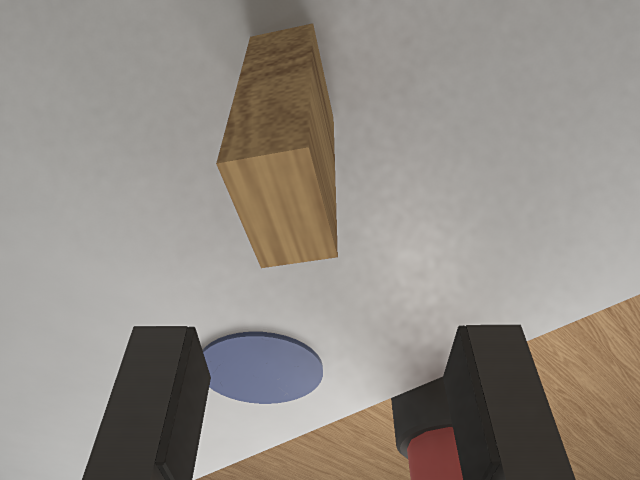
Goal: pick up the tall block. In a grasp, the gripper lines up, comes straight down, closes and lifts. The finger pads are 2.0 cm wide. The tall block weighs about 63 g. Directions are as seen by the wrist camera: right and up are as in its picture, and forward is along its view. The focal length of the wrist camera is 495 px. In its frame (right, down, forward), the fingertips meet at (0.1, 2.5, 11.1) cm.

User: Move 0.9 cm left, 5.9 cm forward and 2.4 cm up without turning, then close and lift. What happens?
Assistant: It's held firmly, and lifts cleanly.
